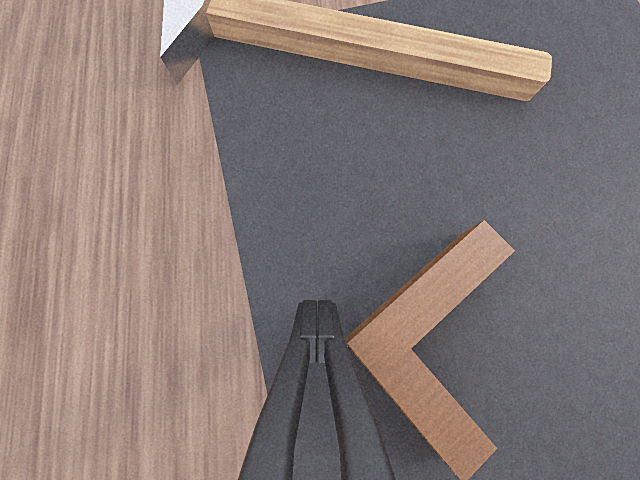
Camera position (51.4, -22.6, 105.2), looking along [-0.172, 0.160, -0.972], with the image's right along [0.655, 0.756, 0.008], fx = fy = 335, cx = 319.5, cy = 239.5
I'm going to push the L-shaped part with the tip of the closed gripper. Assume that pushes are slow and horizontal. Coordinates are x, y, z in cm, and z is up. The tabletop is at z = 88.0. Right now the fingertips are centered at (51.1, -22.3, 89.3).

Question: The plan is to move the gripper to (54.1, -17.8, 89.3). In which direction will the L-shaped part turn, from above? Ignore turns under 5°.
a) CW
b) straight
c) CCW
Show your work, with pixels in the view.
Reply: The push goes from (317, 312) to (431, 296).
In the view, it goes mostly right.
The center of mass is at (425, 335).
The push's line passes above the center of mass.
Pushing right, above the center of mass, turns it clockwise.
Answer: a
